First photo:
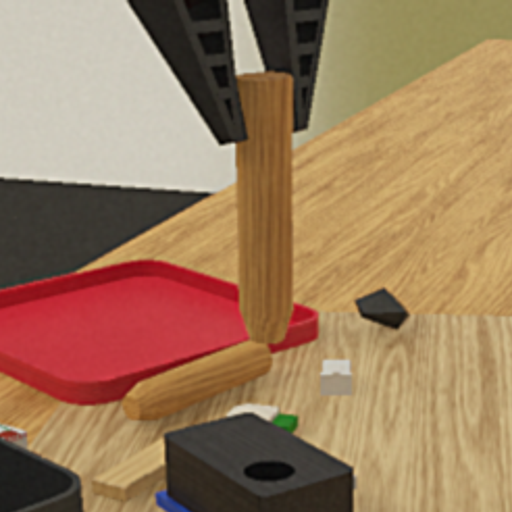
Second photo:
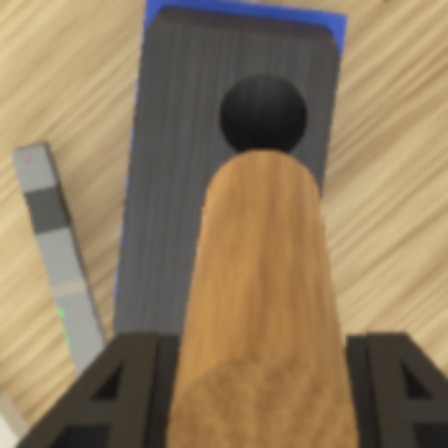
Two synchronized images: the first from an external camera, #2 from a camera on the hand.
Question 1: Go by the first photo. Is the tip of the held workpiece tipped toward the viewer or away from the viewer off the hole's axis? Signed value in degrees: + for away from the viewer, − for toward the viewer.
0
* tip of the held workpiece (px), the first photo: (266, 338)
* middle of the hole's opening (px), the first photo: (269, 471)
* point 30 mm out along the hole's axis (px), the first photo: (267, 398)
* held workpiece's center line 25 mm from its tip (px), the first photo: (265, 272)
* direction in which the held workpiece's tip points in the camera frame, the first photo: [0.01, 0.90, 0.45]
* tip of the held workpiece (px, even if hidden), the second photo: (263, 186)
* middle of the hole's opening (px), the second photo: (263, 117)
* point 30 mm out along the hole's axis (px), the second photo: (263, 152)
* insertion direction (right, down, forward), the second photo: [-0.03, -0.21, 0.98]
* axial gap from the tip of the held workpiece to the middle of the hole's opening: 54.0 mm
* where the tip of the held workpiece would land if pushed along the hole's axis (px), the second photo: (263, 117)
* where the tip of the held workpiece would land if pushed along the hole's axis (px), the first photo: (269, 471)
